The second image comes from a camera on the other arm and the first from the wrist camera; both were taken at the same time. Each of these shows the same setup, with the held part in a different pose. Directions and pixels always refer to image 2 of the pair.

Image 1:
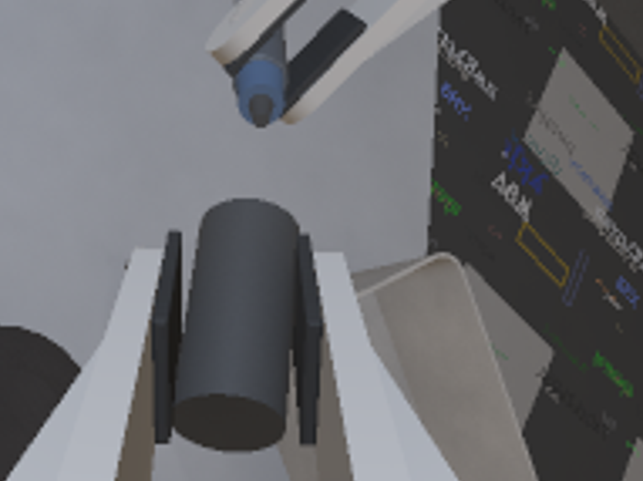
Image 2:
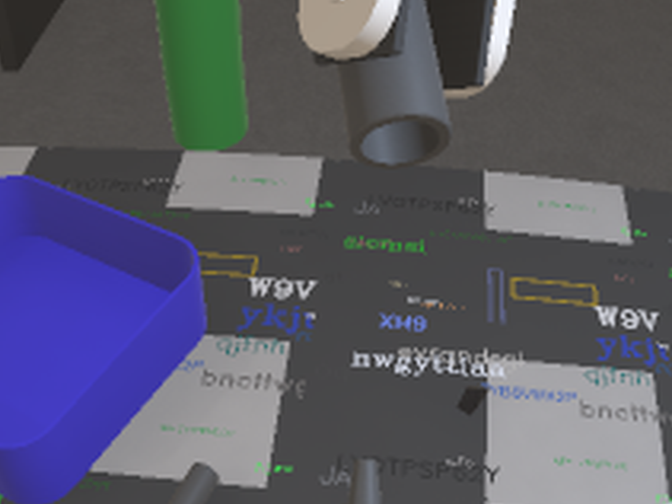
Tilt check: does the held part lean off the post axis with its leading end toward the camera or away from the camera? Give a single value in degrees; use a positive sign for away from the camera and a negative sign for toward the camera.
-16

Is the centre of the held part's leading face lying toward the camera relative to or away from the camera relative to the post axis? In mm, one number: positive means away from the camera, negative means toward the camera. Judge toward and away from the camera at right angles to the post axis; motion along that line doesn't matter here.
-1
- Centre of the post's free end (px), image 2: [365, 459]
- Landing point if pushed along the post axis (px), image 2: [393, 461]
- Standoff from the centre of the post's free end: 49 mm

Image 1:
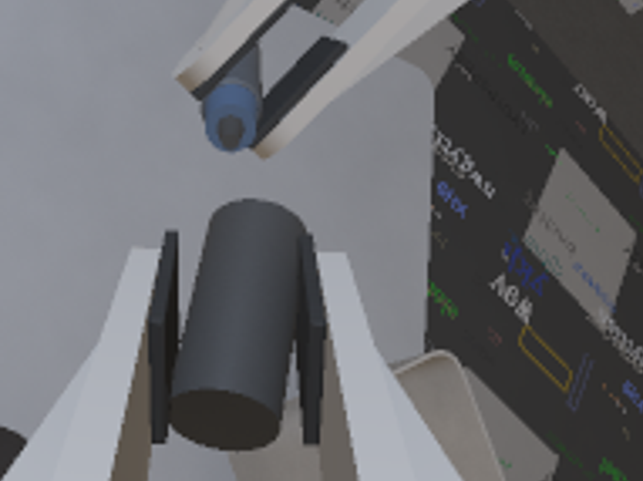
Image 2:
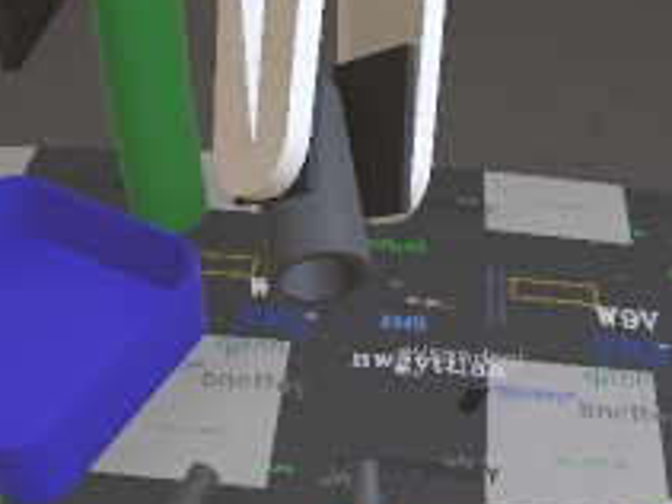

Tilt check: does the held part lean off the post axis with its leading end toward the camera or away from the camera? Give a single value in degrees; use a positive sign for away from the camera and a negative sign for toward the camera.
-23

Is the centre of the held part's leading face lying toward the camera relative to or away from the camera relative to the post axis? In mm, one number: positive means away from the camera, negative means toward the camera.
+1
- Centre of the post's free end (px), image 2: [365, 459]
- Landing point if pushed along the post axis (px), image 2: [315, 458]
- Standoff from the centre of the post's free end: 27 mm
